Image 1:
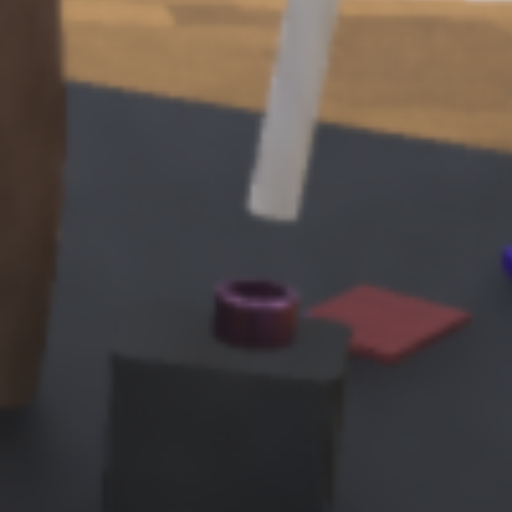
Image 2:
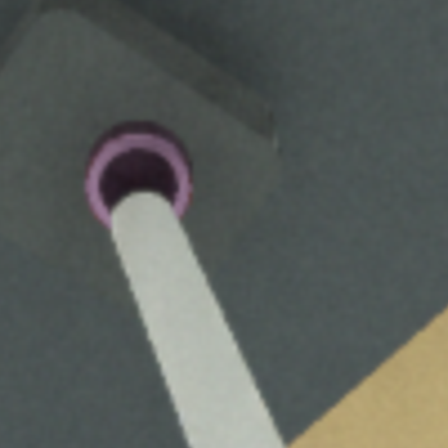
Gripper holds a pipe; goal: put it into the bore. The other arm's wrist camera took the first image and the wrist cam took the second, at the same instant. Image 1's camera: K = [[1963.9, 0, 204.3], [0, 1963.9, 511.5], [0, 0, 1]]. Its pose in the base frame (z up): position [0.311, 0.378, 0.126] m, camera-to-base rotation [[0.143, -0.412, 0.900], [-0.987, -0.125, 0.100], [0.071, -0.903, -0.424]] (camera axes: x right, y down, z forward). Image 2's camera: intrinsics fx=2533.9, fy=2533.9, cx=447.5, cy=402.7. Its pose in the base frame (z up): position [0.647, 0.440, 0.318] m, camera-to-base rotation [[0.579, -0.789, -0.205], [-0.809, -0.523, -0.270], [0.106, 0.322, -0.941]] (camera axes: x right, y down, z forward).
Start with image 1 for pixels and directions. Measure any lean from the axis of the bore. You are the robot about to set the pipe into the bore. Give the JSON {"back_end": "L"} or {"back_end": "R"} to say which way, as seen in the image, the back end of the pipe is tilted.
{"back_end": "R"}
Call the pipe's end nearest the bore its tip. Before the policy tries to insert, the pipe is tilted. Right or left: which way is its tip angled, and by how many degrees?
Left, 6 degrees
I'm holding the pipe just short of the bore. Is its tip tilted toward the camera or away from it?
Toward the camera.
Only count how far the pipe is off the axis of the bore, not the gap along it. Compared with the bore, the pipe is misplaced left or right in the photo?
Right
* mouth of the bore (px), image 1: (257, 290)
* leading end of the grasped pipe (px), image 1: (272, 212)
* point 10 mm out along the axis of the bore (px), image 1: (263, 225)
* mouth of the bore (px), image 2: (138, 186)
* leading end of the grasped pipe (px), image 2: (143, 224)
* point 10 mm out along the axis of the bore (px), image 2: (137, 208)
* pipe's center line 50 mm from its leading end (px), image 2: (202, 364)
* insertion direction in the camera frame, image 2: [-0.11, -0.32, 0.94]
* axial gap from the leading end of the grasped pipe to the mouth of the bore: 12.3 mm
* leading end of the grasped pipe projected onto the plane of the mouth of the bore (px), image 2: (144, 196)
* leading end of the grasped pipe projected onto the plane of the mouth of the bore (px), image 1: (264, 292)
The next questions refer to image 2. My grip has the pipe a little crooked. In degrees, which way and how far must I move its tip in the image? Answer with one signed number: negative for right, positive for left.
-7°
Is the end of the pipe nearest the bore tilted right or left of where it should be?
left
